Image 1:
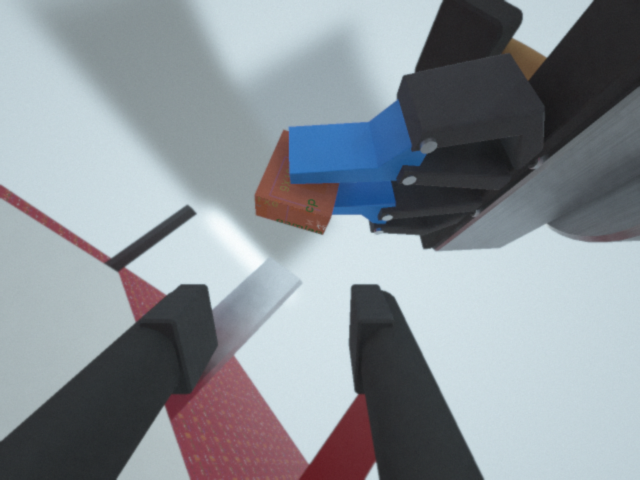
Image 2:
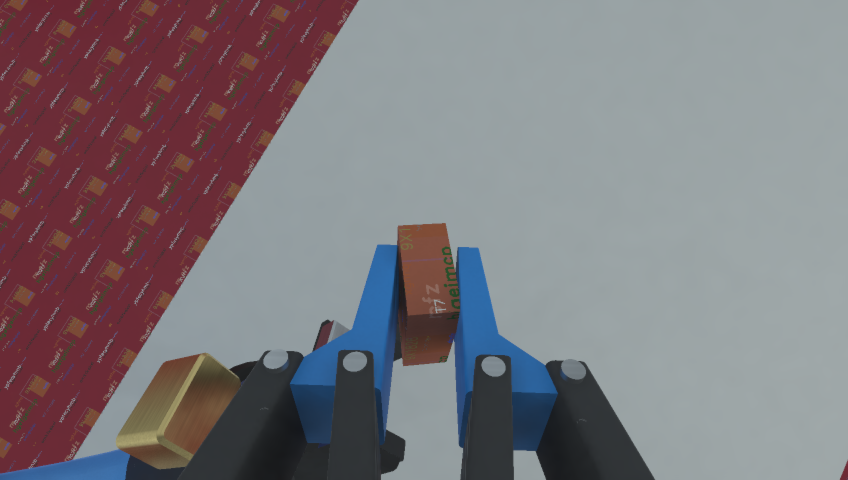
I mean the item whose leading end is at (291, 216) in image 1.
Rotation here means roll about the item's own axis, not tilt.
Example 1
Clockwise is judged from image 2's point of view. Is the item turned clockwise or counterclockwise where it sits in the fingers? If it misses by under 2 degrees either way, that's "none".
Counterclockwise

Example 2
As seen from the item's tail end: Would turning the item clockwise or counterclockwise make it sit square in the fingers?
Clockwise

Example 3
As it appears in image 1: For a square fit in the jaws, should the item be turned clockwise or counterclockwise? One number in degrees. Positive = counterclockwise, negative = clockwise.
9
